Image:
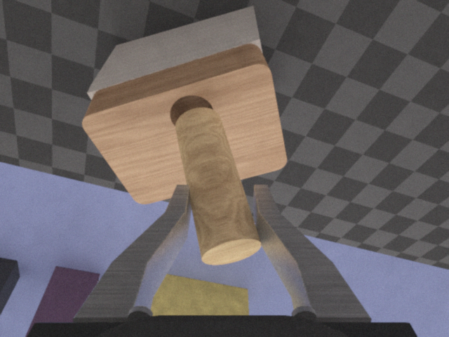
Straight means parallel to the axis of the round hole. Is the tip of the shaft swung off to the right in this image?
No.
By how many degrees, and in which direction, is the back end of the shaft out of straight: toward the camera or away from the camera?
13°, away from the camera
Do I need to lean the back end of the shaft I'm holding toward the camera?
Yes.
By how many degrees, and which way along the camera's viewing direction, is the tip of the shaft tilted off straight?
13° toward the camera
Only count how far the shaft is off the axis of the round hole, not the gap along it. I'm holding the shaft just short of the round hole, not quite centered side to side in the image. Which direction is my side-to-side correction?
Leftward.
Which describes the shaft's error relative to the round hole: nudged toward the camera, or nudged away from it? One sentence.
It's nudged toward the camera.
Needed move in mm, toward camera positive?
-2.2 mm
